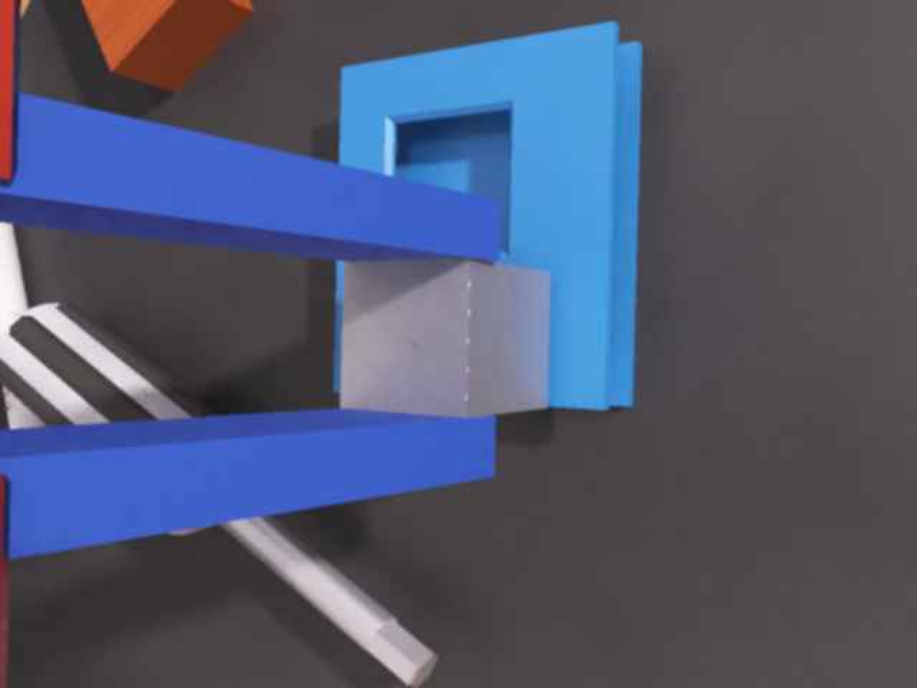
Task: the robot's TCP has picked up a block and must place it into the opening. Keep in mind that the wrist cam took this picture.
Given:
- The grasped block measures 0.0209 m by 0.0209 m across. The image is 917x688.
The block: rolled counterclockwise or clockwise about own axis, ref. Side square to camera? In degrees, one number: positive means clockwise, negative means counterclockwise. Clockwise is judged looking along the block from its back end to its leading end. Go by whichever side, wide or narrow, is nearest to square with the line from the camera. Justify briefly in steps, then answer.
Across its leading end, its midline runs from (488, 403) to (491, 273)
Square to the camera, that would run from (488, 403) to (491, 273)
So it's rolled about 0°
Final answer: 0

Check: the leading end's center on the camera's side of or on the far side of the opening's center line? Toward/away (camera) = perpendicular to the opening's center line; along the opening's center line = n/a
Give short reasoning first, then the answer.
Leading end at (489, 338), opening at (444, 184)
Gap along the axis ≈ 2.2 mm
Pushed straight in, it lands at (496, 338)
Its miss has a component of 76.7 px towards the camera
Scale that way ≈ 5.2 px/mm
Offset = 76.7 / 5.2 = 14.8 mm
Final answer: Camera's side

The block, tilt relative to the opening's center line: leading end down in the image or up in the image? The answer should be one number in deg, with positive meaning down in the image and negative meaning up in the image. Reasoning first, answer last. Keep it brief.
Leading end at (489, 338)
20 mm back along its center line: (420, 336)
If it were straight, that would be at (420, 336)
The difference has a component of 0.1 px up in the image
At about 7.06 px/mm, that's 0.1 / 7.06 = 0.0 mm
Its back end leans asin(0.0 / 20) = 0° that way
Final answer: 0

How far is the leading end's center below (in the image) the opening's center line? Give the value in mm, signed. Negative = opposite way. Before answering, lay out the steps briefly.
Leading end at (489, 338), opening at (444, 184)
Gap along the axis ≈ 2.2 mm
Pushed straight in, it lands at (496, 338)
Its miss has a component of 143.8 px down in the image
Scale that way ≈ 6.09 px/mm
Offset = 143.8 / 6.09 = 23.6 mm
Final answer: 23.6
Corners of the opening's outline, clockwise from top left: (390, 122), (507, 107), (503, 251), (387, 254)
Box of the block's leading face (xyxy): [433, 272, 550, 407]
